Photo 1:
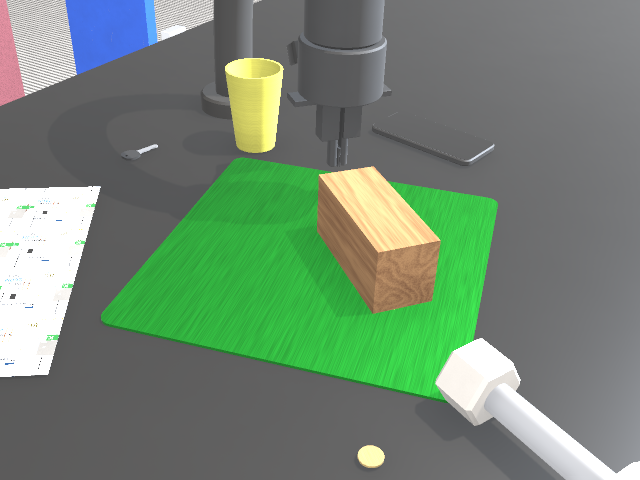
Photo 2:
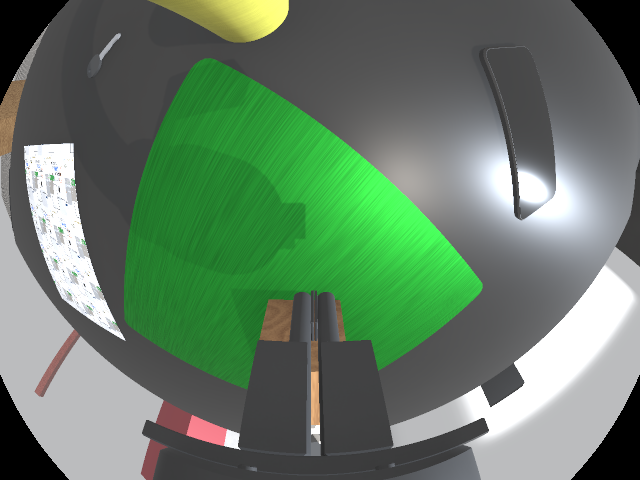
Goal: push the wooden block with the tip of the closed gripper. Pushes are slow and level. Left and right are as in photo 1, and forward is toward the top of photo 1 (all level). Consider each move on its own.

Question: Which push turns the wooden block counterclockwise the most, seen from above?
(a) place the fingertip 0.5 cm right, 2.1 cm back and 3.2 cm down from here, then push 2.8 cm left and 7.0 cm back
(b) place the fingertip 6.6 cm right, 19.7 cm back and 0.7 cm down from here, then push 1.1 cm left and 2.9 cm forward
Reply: (a)

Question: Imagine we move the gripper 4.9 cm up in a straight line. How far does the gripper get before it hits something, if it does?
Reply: All the way

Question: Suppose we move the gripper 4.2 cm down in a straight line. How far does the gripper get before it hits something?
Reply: All the way

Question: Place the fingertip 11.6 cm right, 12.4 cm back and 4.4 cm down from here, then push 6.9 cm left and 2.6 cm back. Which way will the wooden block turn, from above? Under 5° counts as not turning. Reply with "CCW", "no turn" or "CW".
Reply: CW

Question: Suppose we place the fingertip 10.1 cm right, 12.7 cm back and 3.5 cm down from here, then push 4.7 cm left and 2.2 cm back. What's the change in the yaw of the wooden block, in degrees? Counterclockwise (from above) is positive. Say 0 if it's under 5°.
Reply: -28

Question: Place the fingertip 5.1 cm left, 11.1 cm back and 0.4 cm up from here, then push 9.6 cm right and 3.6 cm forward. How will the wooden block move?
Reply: It slides, and turns clockwise by about 40° (seen from above).

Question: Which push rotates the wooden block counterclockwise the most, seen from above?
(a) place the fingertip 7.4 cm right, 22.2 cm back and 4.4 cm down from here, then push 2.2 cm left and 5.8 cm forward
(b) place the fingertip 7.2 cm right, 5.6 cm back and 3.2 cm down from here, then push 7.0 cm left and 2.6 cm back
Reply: (b)

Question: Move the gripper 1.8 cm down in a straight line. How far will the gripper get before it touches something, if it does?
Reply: All the way
